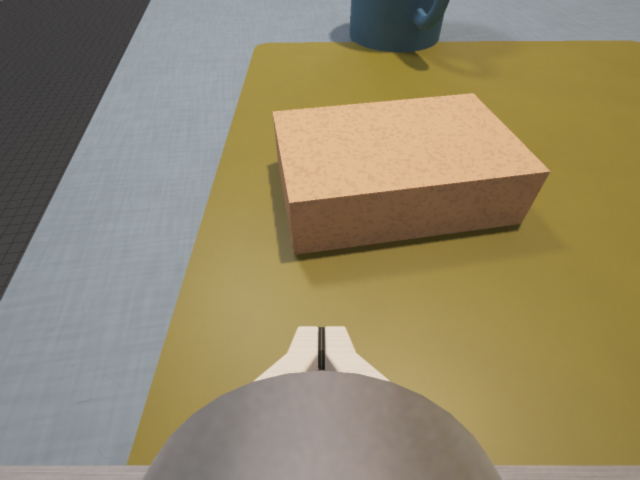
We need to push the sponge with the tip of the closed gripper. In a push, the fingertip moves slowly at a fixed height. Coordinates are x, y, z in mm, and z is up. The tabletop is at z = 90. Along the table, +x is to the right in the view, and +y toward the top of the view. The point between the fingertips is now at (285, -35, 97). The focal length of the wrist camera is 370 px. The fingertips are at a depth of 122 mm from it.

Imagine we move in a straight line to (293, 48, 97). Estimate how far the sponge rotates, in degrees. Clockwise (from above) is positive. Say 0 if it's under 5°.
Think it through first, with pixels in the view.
The push goes from (321, 343) to (337, 185).
In the view, it goes mostly up.
The center of mass is at (392, 165). Projected to the push's height, it's at (390, 178).
The push's line passes left of the center of mass.
Pushing up, left of the center of mass, turns it clockwise.
Answer: 24

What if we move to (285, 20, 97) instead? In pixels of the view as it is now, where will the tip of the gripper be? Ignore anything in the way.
(321, 225)

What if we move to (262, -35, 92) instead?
(252, 350)

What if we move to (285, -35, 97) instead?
(321, 343)
